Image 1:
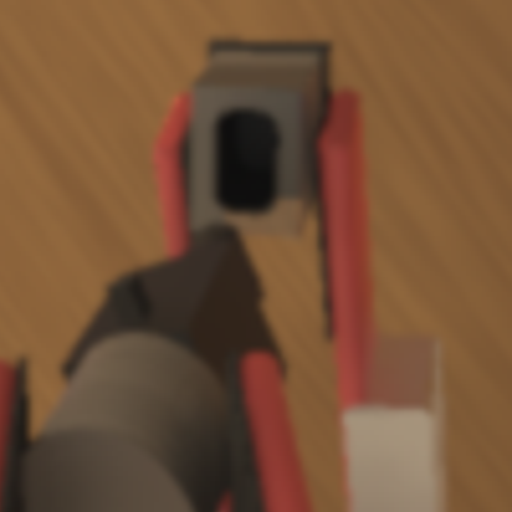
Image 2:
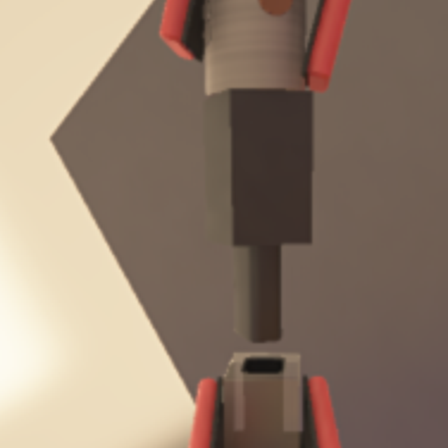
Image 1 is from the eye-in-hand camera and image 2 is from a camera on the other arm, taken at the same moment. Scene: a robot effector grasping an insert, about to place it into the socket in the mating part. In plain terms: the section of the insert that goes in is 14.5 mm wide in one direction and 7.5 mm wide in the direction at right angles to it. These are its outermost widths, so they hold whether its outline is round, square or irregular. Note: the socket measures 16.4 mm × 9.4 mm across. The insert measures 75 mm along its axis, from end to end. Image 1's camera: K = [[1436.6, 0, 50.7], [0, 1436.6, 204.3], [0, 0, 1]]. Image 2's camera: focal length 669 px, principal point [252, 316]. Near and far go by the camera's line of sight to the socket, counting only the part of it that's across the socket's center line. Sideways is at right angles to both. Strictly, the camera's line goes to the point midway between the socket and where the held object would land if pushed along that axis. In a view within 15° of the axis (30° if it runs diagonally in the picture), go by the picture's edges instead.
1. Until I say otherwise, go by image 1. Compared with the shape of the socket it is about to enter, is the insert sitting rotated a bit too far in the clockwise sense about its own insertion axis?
No
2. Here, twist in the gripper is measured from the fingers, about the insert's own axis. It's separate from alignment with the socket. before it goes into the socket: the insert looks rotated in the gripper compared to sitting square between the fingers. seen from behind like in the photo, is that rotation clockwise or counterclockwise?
counterclockwise
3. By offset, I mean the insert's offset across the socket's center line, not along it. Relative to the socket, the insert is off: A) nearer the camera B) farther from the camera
B
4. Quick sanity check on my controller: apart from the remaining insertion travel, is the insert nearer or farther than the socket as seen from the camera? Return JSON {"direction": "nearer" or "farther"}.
{"direction": "farther"}
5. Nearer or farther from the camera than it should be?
farther
